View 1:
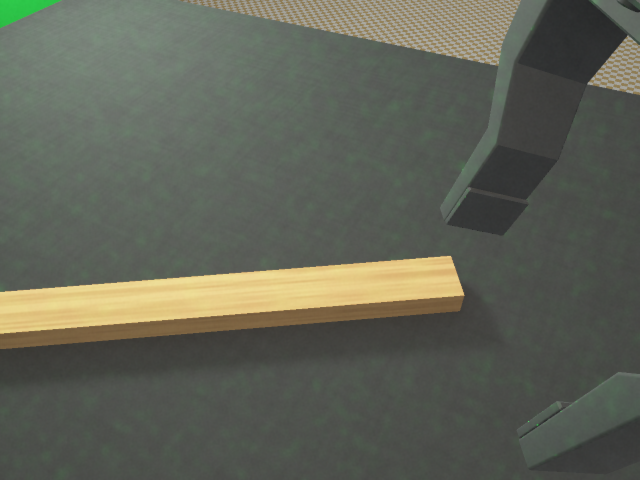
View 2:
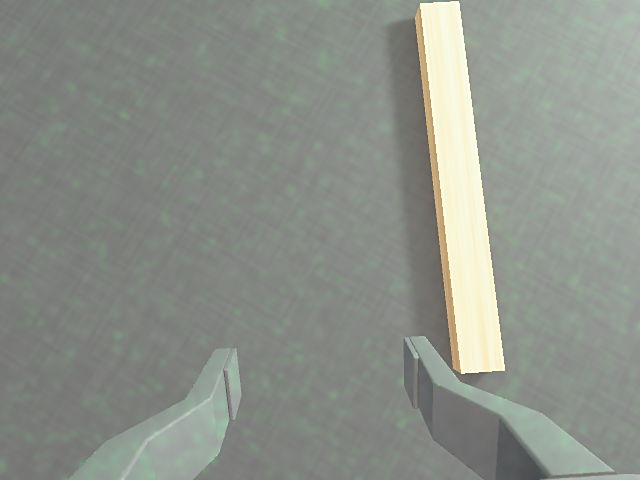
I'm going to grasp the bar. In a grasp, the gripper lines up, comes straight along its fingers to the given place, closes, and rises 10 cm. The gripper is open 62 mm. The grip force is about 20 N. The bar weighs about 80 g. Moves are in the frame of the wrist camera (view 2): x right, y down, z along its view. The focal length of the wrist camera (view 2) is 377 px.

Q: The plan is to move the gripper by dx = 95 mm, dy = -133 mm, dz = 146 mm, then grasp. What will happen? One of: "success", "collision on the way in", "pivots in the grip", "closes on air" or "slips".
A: success

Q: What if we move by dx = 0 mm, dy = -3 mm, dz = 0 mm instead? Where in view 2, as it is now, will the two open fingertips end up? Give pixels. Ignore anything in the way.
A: [239, 364] and [403, 354]
